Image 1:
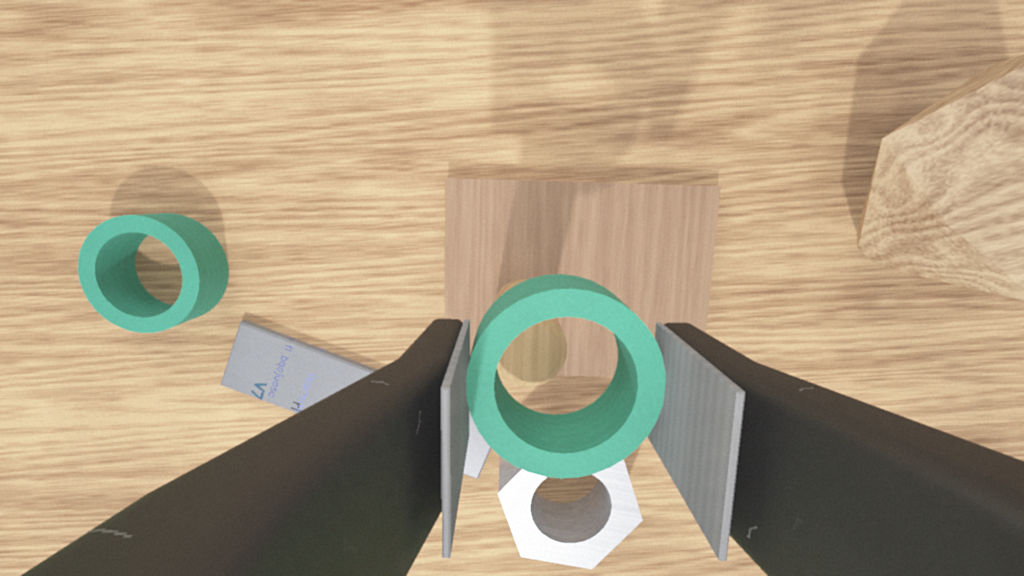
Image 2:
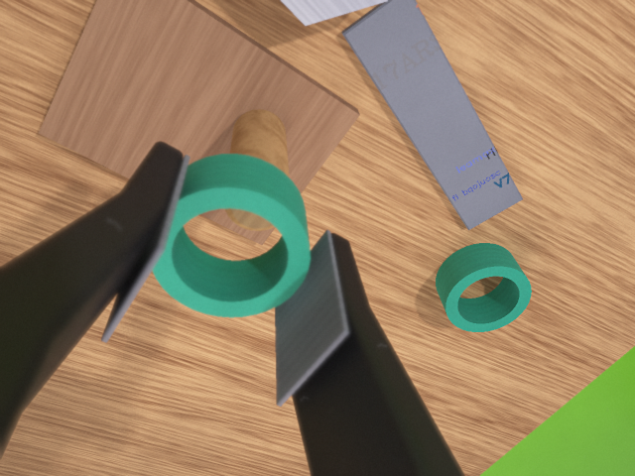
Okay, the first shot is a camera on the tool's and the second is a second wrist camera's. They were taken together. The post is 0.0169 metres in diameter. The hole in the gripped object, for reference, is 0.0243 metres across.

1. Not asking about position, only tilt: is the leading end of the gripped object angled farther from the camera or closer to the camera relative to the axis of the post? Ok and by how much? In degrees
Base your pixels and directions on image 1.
0.0 deg
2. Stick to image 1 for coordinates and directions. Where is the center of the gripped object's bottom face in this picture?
(556, 357)
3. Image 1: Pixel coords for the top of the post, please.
(529, 352)
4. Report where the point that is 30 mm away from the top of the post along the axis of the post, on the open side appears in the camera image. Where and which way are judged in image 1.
(537, 413)
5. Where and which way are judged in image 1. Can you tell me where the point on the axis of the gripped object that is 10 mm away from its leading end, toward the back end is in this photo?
(562, 375)
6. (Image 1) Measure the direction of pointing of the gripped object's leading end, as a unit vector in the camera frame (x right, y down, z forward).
[-0.01, -0.18, 0.98]
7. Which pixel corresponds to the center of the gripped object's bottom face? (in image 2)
(234, 218)
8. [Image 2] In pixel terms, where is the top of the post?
(257, 207)
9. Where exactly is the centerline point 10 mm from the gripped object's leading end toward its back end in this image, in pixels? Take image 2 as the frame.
(232, 242)
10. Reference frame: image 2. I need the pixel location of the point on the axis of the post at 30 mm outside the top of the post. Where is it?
(255, 282)
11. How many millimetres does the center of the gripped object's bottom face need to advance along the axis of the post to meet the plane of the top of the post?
7.6 mm
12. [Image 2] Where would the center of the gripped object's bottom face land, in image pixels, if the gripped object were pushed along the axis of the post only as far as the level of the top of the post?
(235, 202)
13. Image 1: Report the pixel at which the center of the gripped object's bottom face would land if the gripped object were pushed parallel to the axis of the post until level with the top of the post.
(553, 345)
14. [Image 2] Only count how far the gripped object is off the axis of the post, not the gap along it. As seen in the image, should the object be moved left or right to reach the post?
Right
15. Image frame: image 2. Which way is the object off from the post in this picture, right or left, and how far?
Left, 5.3 mm
